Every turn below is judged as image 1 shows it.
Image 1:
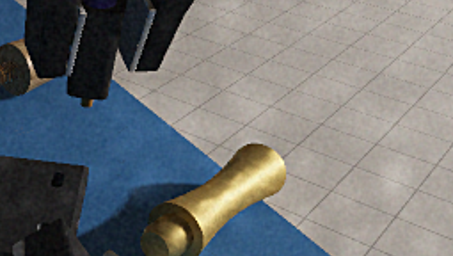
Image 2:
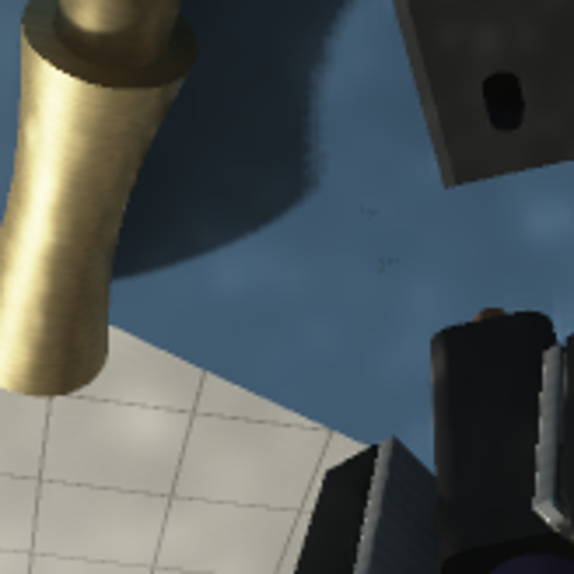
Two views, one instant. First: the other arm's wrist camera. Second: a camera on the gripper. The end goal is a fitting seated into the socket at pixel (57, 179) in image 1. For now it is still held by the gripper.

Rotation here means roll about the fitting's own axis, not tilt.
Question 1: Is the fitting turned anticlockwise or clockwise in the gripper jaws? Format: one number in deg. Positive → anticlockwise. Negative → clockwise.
-26
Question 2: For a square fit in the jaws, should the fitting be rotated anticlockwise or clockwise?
Anticlockwise
